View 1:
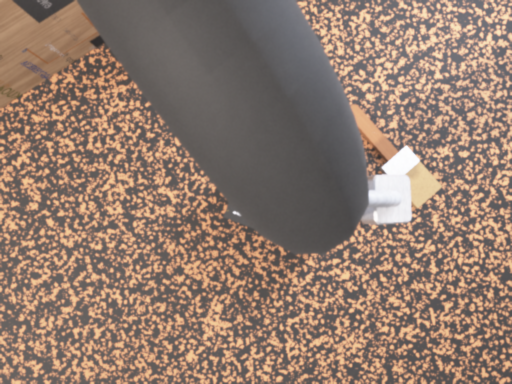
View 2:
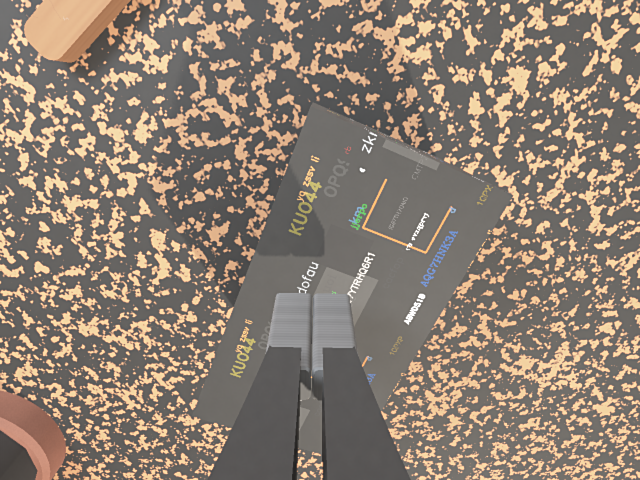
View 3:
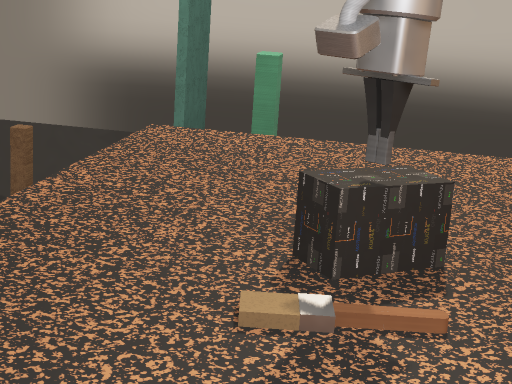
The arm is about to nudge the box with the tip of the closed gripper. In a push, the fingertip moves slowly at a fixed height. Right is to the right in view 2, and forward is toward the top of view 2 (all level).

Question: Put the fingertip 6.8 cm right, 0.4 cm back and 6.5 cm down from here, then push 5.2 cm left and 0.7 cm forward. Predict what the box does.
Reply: It slides, and turns counterclockwise by about 25° (seen from above).
